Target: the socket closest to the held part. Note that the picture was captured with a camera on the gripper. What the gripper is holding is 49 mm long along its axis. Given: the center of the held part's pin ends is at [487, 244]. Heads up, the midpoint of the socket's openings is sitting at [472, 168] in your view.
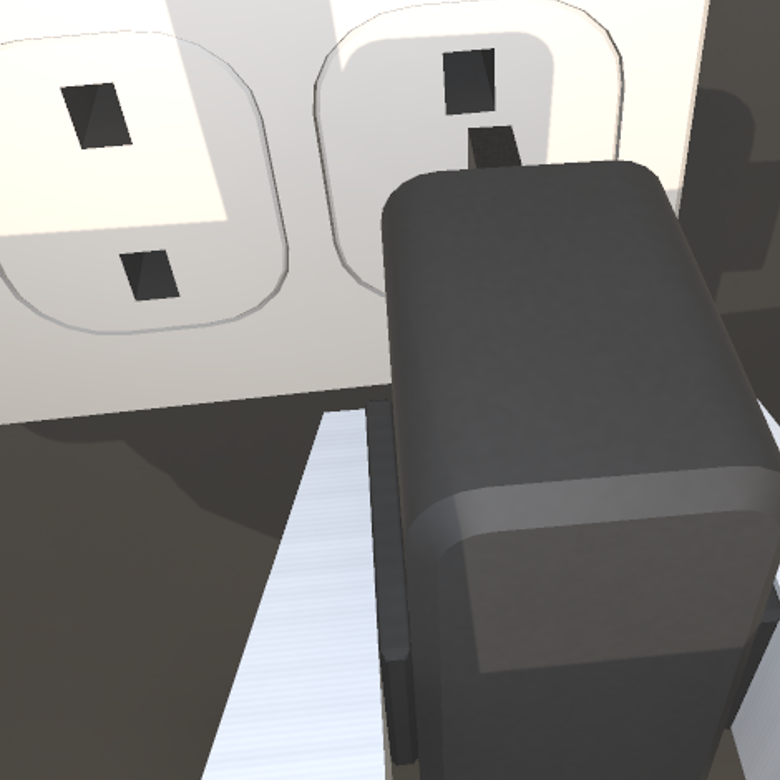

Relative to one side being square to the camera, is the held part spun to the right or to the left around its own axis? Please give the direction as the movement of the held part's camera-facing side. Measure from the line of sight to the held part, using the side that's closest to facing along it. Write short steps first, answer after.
Across its tip, its midline runs from [467, 246] to [506, 243]
Square to the camera, that would run from [467, 248] to [506, 240]
So it's rolled about 10° to the right
Answer: right
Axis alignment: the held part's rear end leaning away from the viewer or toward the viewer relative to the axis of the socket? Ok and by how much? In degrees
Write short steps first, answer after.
If it were straight, the held part would be seen about 42° from end-on
It's seen about 39° from end-on
Its rear end leans 42 - 39 = 3° toward the viewer, so its tip points away from the viewer
Answer: 3 degrees toward
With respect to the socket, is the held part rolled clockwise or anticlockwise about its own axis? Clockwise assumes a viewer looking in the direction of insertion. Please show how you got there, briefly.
Across its tip, its midline runs from [467, 246] to [506, 243]
Matched to the socket, that would run from [467, 246] to [506, 242]
So it's rolled about 2° clockwise
Answer: clockwise
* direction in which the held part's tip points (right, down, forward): [-0.10, -0.64, 0.76]
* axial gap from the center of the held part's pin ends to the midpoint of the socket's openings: 12.5 mm
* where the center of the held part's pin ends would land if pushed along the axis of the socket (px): [472, 169]
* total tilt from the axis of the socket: 3 degrees
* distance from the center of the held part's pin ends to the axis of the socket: 0.1 mm
